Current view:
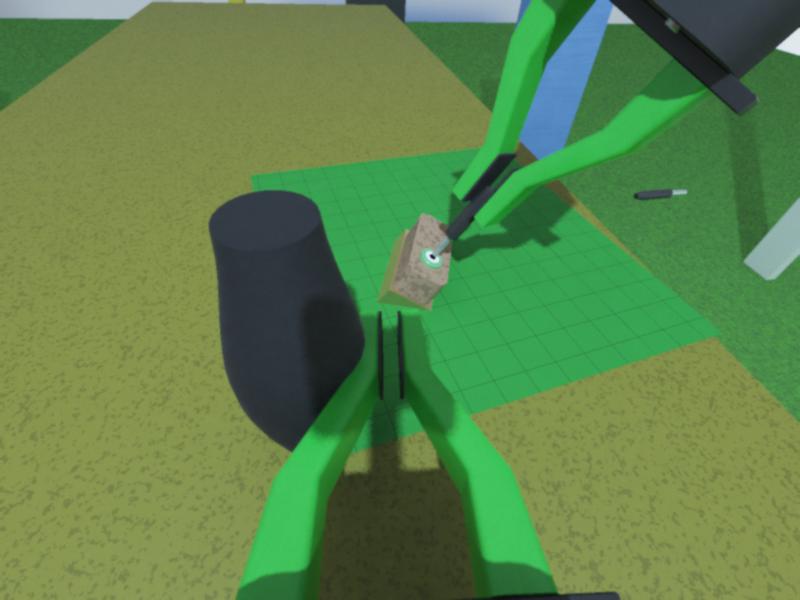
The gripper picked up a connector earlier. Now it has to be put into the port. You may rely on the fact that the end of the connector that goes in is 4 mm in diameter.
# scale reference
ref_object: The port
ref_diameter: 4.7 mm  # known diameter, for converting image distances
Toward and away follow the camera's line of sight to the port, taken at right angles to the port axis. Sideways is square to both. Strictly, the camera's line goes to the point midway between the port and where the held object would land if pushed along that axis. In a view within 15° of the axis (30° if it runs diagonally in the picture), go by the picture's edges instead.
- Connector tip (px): (434, 254)
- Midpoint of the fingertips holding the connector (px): (475, 206)
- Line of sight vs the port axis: 55 degrees
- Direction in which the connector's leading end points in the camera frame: [-0.48, 0.54, 0.69]
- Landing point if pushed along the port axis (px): (432, 257)
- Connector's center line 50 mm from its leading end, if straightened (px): (484, 191)
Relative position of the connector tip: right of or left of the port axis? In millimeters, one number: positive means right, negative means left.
0.0
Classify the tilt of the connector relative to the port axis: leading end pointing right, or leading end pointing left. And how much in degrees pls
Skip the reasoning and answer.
Left, 2 degrees
